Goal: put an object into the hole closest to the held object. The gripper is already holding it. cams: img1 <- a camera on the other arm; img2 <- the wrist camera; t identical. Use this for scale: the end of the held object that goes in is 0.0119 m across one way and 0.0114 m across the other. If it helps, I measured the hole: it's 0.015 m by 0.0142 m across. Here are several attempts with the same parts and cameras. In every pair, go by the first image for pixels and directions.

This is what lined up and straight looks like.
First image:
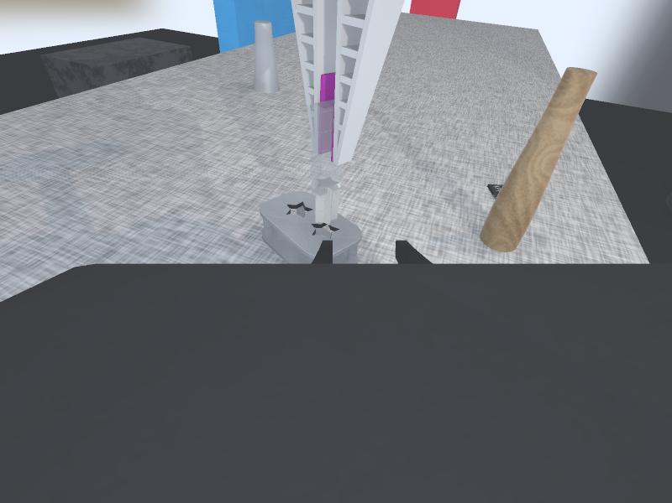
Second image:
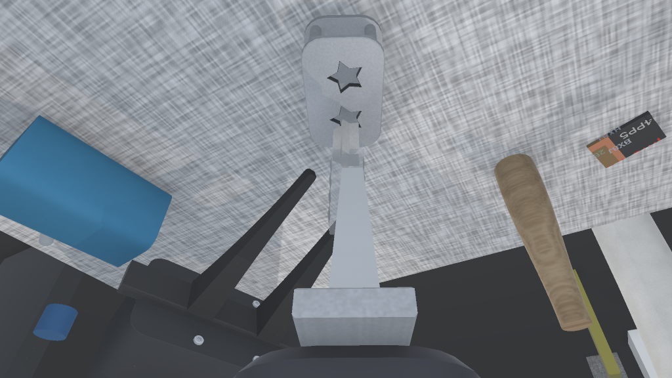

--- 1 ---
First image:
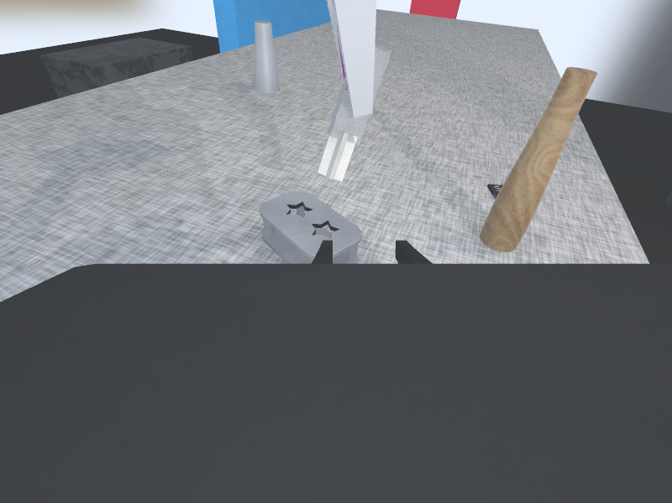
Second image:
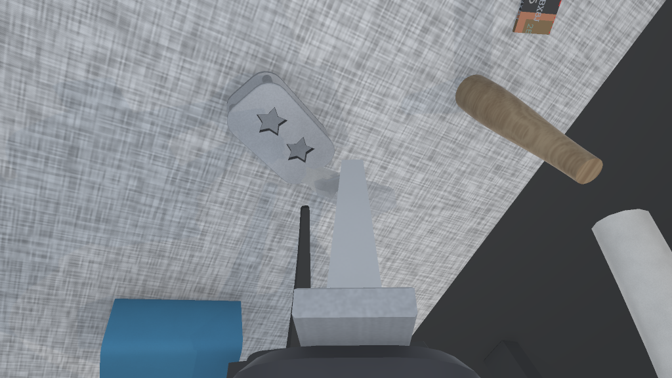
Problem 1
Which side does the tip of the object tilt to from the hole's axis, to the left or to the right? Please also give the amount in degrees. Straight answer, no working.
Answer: Left, 15°
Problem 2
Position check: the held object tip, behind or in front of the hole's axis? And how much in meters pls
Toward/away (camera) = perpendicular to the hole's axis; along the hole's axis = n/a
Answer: Behind, 0.0013 m
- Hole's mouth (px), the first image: [324, 229]
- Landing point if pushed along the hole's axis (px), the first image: [327, 227]
